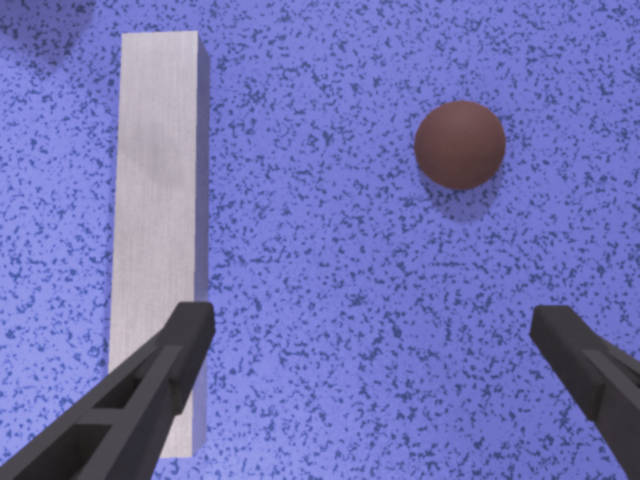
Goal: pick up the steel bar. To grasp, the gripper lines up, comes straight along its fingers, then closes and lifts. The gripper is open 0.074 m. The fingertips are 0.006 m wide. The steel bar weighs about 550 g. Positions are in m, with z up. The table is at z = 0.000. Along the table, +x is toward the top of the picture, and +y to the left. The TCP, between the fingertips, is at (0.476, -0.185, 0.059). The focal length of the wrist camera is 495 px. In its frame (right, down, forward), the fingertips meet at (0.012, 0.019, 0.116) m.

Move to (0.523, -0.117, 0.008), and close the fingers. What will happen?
It's held firmly, and lifts cleanly.

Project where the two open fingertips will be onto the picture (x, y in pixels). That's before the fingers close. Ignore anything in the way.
(61, 185) and (267, 186)

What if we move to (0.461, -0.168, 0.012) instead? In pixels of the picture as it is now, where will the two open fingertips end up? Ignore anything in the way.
(193, 362) and (421, 365)

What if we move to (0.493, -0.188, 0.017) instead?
(254, 265) and (482, 267)

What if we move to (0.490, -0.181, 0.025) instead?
(229, 270) and (468, 272)
